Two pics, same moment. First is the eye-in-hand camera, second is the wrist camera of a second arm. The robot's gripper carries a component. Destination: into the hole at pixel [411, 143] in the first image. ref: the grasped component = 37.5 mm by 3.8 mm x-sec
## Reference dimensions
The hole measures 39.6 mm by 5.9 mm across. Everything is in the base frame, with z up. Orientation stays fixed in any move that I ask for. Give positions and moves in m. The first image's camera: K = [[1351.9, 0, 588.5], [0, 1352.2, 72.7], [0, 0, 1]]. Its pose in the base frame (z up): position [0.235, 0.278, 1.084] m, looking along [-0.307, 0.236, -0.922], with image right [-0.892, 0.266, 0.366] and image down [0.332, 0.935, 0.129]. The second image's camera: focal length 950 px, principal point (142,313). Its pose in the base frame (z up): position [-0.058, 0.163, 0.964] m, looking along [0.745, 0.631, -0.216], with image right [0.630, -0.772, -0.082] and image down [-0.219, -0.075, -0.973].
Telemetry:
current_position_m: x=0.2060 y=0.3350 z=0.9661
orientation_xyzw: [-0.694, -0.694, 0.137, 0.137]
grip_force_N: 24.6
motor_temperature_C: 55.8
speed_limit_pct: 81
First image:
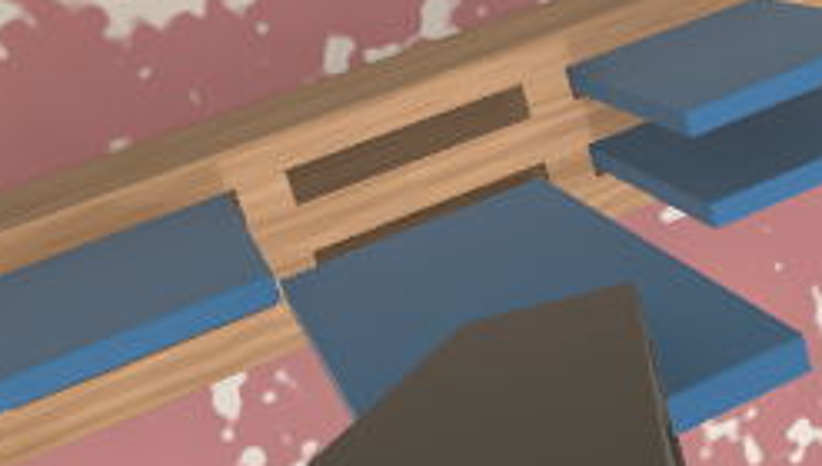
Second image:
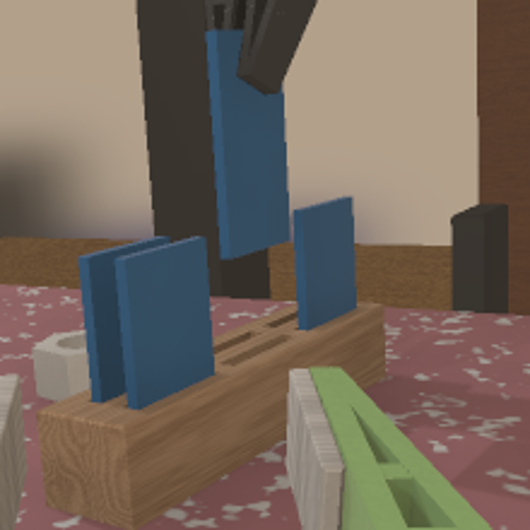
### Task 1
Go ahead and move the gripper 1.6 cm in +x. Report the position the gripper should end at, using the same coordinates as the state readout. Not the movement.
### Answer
x=0.2220 y=0.3350 z=0.9661

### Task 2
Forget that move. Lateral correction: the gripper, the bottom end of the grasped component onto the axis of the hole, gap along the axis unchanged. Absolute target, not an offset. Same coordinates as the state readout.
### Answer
x=0.1971 y=0.3305 z=0.9661
